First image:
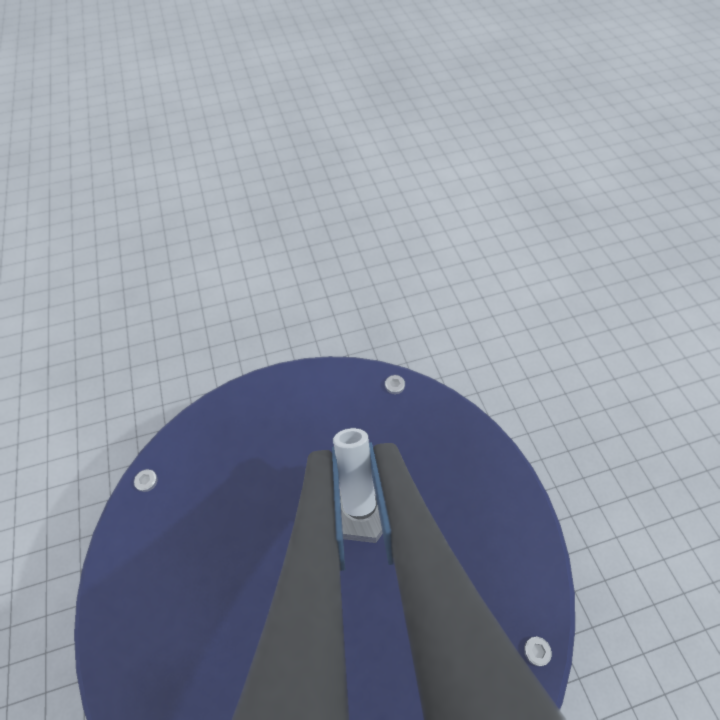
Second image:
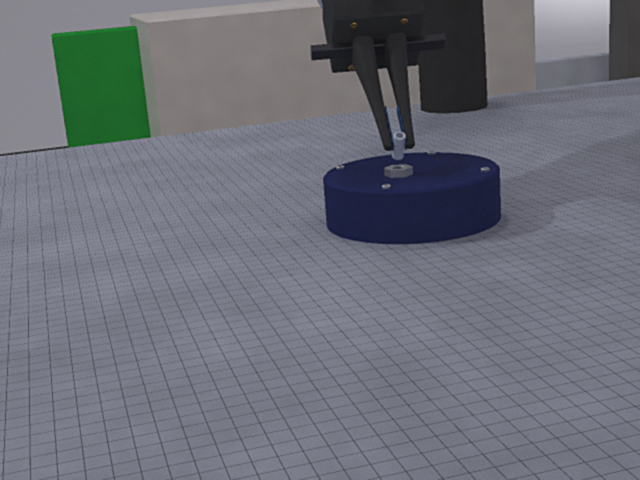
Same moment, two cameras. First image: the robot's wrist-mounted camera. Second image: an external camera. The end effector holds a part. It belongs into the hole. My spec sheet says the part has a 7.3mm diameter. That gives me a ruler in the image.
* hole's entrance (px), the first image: (360, 501)
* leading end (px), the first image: (359, 505)
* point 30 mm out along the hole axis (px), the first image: (357, 452)
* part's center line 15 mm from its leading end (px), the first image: (352, 448)
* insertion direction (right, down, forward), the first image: [0.02, 0.53, 0.85]
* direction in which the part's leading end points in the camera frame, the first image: [0.10, 0.90, 0.42]
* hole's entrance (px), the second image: (398, 167)
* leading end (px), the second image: (397, 155)
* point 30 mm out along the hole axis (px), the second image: (395, 120)
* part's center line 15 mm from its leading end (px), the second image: (399, 138)
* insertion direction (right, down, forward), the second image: [0.08, 0.96, 0.28]
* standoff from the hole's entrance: 7 mm
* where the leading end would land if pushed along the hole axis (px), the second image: (398, 166)
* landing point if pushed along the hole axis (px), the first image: (359, 514)

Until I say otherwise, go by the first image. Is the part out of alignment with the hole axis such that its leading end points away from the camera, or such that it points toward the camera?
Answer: toward

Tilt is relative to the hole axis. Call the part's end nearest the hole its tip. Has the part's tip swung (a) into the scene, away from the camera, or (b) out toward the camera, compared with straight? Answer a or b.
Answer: b

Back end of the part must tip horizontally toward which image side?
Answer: Right

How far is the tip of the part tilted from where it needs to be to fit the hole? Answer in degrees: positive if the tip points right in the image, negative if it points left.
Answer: +3°

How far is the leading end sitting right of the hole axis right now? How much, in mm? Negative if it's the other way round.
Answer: 0

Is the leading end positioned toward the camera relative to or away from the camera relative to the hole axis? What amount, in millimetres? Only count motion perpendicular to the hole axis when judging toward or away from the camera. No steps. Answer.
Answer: toward, 3 mm

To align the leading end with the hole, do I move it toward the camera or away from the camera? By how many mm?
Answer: away, 3 mm

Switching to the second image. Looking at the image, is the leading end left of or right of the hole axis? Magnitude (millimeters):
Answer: 0 mm

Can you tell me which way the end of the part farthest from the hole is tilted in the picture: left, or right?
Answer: Right

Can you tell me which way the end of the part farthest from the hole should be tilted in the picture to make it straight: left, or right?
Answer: Left
